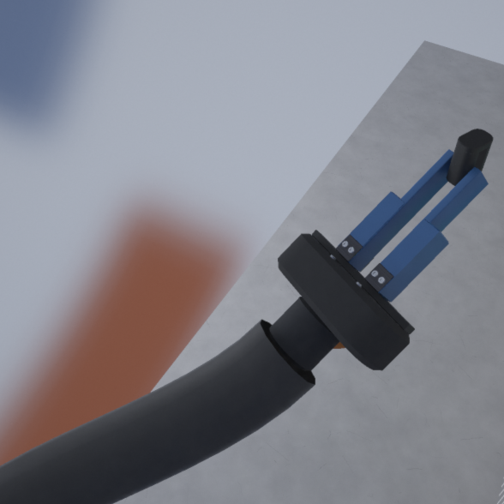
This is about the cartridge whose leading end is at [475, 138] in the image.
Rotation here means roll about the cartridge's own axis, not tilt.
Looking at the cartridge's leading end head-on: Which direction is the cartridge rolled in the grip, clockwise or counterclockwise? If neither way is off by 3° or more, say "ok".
counterclockwise

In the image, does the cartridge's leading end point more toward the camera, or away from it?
toward
